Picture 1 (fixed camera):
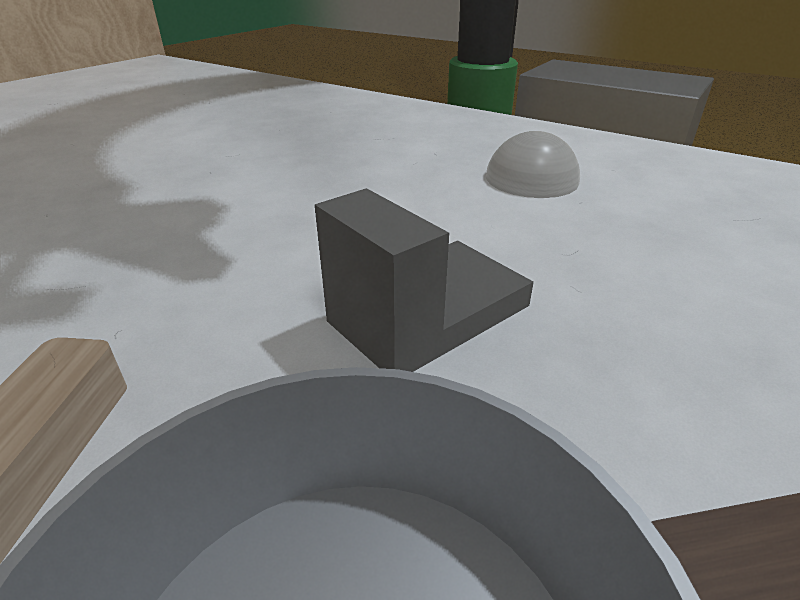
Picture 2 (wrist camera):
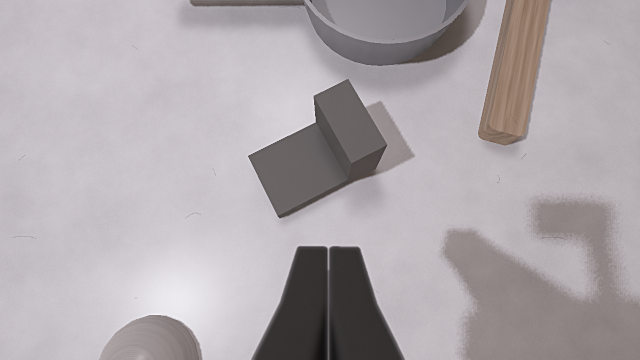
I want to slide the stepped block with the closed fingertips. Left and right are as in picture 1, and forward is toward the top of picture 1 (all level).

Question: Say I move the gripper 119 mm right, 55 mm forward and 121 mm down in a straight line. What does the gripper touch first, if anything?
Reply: Nothing
